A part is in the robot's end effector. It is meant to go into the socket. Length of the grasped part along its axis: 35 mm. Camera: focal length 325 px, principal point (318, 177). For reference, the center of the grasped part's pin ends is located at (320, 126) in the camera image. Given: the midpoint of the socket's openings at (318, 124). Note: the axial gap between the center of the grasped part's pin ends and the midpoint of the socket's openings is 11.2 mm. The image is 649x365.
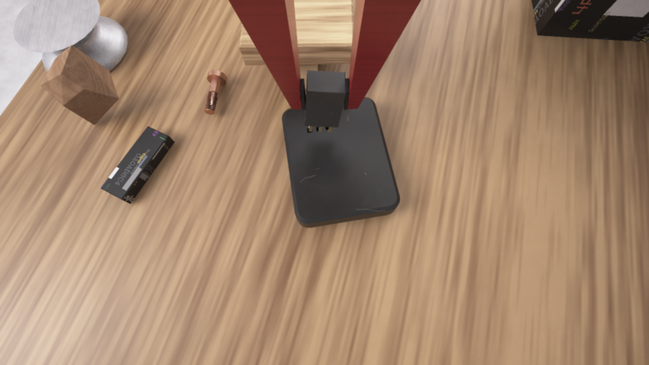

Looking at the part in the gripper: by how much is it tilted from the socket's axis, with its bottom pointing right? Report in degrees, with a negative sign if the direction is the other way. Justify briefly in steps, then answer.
Bottom at (320, 126)
30 mm back along its center line: (325, 89)
If it were straight, that would be at (318, 91)
The difference has a component of 6.9 px right
At about 2.32 px/mm, that's 6.9 / 2.32 = 3.0 mm
Its tail end leans asin(3.0 / 30) = 6° that way, so its bottom points left
=> -6
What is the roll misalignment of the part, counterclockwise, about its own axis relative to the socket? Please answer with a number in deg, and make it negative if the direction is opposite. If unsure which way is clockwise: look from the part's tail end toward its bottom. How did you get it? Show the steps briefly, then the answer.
Across its bottom, its midline runs from (308, 125) to (331, 126)
Matched to the socket, that would run from (309, 127) to (331, 125)
So it's rolled about 10° clockwise
=> -10
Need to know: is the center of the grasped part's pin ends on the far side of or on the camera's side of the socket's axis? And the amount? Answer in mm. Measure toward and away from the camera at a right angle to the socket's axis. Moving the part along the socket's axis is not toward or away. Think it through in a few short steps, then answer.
Bottom at (320, 126), socket at (318, 124)
Gap along the axis ≈ 11.2 mm
Pushed straight in, it lands at (320, 136)
Its miss has a component of 12.0 px towards the camera
Scale that way ≈ 1.6 px/mm
Offset = 12.0 / 1.6 = 7.5 mm
=> Camera's side, 7.5 mm
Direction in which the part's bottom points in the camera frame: [-0.07, 0.39, 0.92]
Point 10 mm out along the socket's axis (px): (317, 115)
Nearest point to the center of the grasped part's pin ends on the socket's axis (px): (317, 113)
